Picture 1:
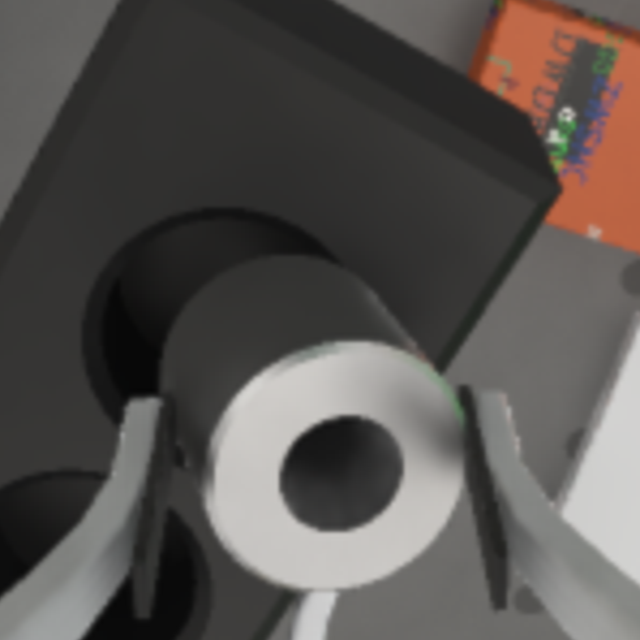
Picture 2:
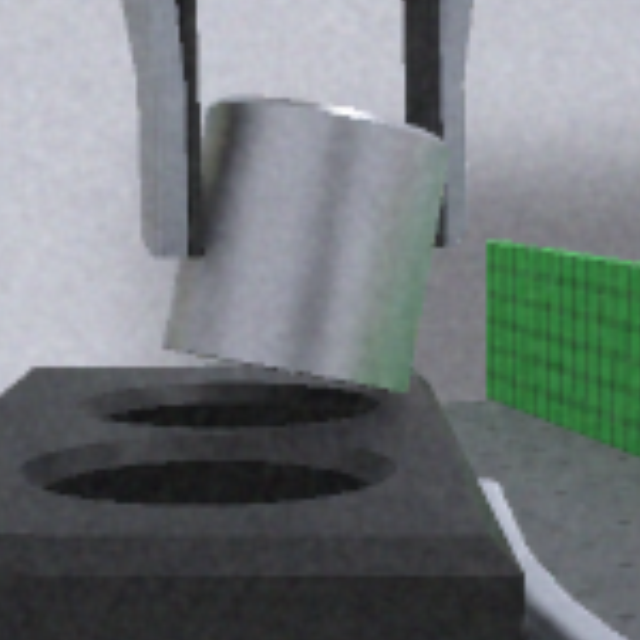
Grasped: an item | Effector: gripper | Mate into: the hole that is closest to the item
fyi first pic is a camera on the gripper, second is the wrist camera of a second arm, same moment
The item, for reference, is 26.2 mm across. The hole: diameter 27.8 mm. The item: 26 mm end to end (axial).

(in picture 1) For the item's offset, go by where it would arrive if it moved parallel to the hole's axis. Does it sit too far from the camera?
Yes.

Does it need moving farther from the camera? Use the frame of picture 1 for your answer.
No.

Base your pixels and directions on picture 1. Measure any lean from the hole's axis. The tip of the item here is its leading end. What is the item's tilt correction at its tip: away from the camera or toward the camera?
The tip needs 3° toward the camera.

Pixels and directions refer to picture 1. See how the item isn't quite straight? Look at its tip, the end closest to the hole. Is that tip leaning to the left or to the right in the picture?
Left

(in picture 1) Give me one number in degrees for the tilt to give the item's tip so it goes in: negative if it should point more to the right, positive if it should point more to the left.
-13°

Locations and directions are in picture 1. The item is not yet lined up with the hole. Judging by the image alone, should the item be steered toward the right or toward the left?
Toward the left
